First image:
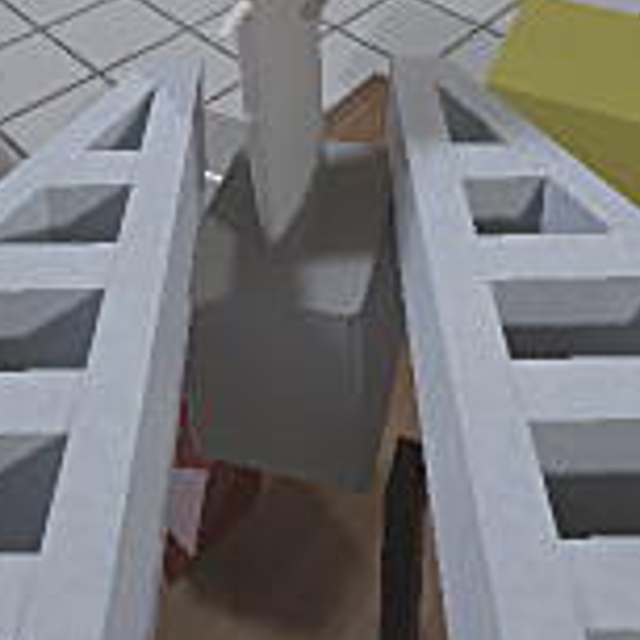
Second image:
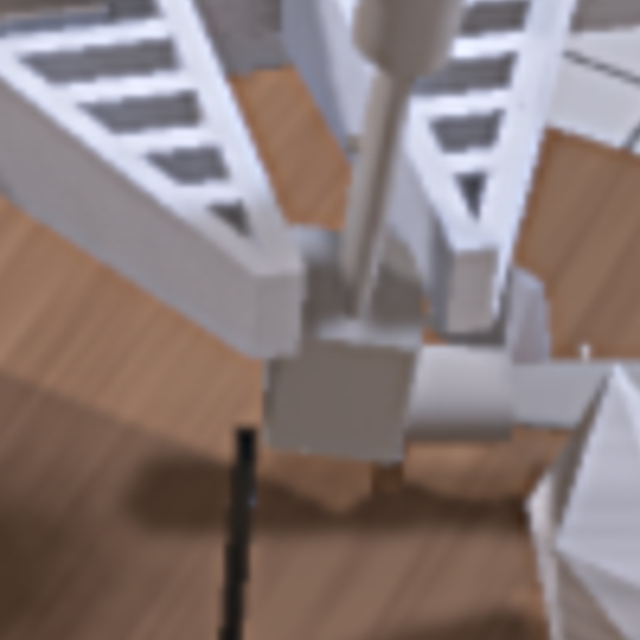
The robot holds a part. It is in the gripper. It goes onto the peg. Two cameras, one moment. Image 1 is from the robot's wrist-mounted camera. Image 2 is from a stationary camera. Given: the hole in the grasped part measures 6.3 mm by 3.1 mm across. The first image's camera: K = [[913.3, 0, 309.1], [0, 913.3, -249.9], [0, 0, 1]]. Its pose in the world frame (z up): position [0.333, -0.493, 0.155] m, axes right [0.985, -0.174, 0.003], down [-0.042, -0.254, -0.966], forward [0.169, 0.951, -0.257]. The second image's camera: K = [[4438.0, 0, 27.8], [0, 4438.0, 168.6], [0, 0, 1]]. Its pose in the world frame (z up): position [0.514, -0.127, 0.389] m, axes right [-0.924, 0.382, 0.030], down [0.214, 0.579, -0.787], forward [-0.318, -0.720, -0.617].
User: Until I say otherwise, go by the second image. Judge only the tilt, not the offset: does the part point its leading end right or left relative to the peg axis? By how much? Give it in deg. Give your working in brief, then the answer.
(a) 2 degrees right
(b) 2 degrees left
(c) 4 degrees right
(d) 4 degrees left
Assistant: Leading end at (331,402)
30 mm back along its center line: (374,179)
If it were straight, that would be at (352,176)
The difference has a component of 22.3 px right
At about 10.0 px/mm, that's 22.3 / 10.0 = 2.2 mm
Its tail end leans asin(2.2 / 30) = 4° that way, so its leading end points left
Answer: d
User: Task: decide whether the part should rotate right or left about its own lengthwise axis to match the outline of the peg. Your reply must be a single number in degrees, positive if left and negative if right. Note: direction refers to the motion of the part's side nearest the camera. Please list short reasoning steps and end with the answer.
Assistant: Across its leading end, its midline runs from (263,394) to (398,410)
Matched to the peg, that would run from (263,393) to (398,411)
So it's rolled about 1° right
Answer: +1
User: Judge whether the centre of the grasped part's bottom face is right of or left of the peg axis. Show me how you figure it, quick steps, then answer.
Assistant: Leading end at (331,402), peg at (246,443)
Gap along the axis ≈ 6.9 mm
Pushed straight on, it lands at (326,452)
Its miss has a component of 80.4 px right
Scale that way ≈ 9.5 px/mm
Offset = 80.4 / 9.5 = 8.5 mm
Answer: right
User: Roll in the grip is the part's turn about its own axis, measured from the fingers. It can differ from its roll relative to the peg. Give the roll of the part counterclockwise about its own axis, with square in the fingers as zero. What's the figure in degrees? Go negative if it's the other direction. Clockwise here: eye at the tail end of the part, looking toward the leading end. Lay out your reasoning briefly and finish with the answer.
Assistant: Across its leading end, its midline runs from (263,394) to (398,410)
Square in the fingers, that would run from (266,408) to (395,396)
So it's rolled about 17° clockwise
Answer: -17
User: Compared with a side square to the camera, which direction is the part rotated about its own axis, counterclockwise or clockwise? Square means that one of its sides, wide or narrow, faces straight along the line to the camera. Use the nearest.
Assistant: counterclockwise
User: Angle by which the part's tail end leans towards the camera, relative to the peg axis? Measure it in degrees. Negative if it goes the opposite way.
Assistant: 0
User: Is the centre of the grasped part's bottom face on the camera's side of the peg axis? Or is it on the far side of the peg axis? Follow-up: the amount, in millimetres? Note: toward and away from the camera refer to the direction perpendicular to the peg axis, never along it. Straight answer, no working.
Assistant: camera's side, 0.2 mm
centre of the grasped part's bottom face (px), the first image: (309,373)
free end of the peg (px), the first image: (406,473)
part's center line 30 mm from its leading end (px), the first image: (282,51)
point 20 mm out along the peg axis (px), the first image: (414,273)
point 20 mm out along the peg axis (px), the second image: (258,297)
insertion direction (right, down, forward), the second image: [-0.03, 0.79, 0.62]
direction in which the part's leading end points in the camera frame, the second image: [-0.10, 0.78, 0.62]
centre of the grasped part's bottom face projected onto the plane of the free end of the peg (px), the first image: (309,438)
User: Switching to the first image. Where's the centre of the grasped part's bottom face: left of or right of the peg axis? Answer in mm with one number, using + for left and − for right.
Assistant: +8.1
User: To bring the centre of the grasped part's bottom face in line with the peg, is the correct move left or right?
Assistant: right
